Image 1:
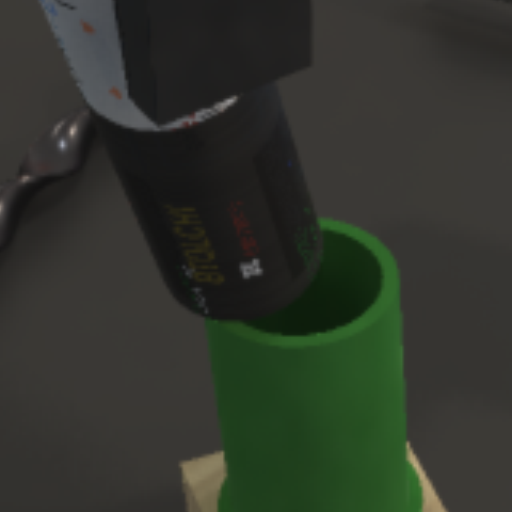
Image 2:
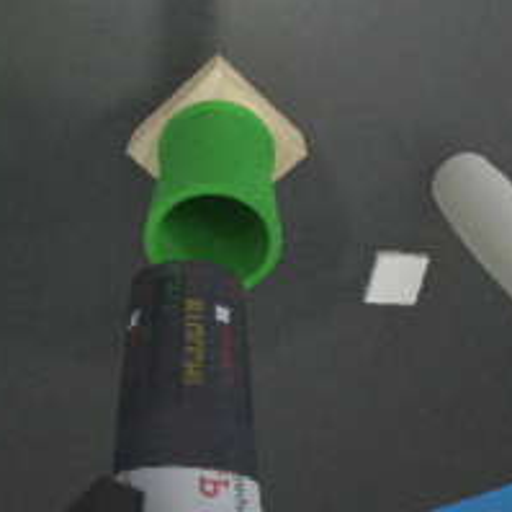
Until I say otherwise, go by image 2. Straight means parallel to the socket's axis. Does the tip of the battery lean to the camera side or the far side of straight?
It leans to the camera side, by 17°.
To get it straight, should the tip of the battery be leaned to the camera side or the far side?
Lean it 17° to the far side.
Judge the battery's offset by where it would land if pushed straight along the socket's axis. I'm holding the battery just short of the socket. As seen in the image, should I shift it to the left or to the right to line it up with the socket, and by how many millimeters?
To the right, 4 mm
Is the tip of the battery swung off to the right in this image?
No.
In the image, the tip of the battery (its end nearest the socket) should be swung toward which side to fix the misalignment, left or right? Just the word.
right
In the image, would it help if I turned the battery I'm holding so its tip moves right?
Yes
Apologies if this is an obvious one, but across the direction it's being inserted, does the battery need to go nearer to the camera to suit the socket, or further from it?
nearer
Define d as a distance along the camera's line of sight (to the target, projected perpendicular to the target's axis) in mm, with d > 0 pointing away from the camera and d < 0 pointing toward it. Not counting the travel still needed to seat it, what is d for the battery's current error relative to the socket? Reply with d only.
7
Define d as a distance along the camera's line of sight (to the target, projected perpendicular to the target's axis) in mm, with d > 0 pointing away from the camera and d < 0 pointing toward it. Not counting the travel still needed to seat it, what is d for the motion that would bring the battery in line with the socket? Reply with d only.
-7
